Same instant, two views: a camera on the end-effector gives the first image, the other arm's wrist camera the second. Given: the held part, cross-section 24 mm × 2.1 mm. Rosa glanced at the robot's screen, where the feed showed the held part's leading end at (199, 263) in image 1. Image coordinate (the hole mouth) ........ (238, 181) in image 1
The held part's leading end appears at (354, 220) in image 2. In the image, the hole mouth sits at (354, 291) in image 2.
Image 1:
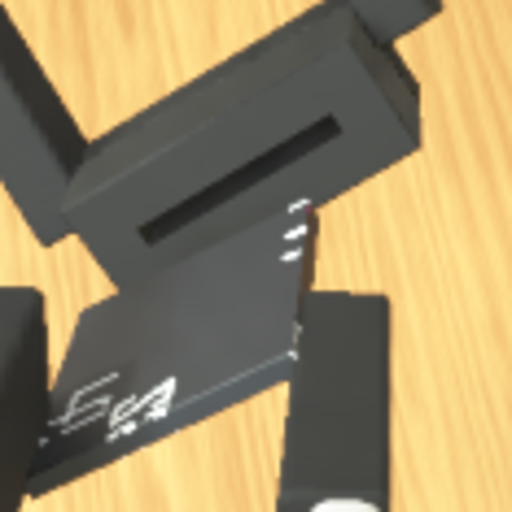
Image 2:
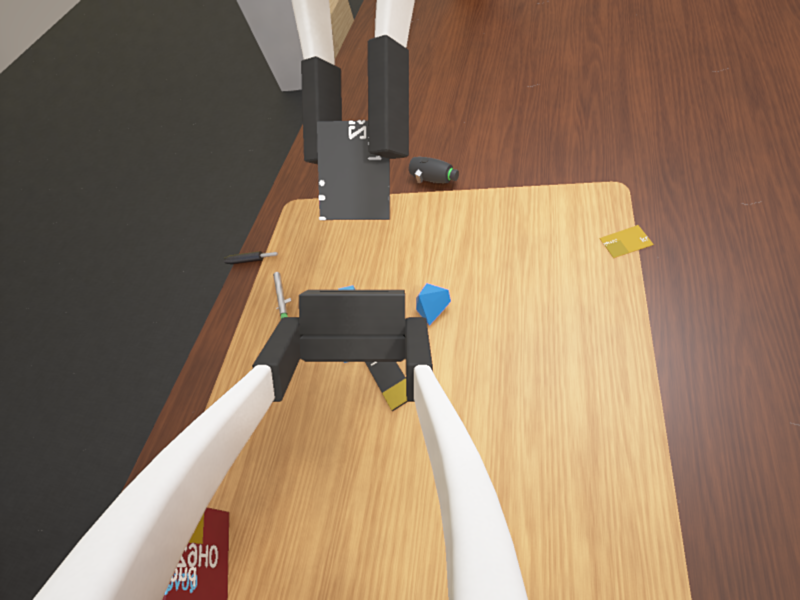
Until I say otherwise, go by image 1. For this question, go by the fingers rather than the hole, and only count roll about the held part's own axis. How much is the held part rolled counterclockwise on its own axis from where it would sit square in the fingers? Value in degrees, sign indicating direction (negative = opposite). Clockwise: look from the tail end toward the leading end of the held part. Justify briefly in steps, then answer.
Across its leading end, its midline runs from (86, 318) to (314, 207)
Square in the fingers, that would run from (68, 261) to (330, 265)
So it's rolled about 29° counterclockwise
Final answer: 29

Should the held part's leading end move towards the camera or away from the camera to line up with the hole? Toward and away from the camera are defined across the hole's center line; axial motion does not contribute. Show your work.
Image 1: leading end at (199, 263), hole at (238, 181)
Image 2: leading end at (354, 220), hole at (354, 291)
Let g be the gap along the axis, d the offset away from image 1's camera, and s the offset to the right in image 1
s ≈ -2.0 mm
In image 1 it looks 8.2 mm out along the axis: 0.36 g + 0.93 d + 0.01 s = 8.2
In image 2 it looks 24.4 mm out along the axis: 0.99 g + 0.08 d + 0.1 s = 24.4
Solving: g = 24.9 mm, d = -0.8 mm
Final answer: away

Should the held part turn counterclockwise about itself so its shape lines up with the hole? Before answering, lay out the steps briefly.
Across its leading end, its midline runs from (86, 318) to (314, 207)
Matched to the hole, that would run from (92, 326) to (309, 199)
So it's rolled about 4° clockwise
Final answer: yes
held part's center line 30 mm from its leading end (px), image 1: (162, 415)
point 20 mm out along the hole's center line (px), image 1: (223, 255)
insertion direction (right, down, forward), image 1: [0.01, -0.36, 0.93]
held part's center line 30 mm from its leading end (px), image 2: (353, 127)
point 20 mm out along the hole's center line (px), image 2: (353, 234)
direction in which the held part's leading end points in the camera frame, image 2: [0.00, 0.99, 0.14]
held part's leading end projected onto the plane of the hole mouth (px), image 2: (356, 292)
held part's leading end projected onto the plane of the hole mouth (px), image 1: (221, 170)
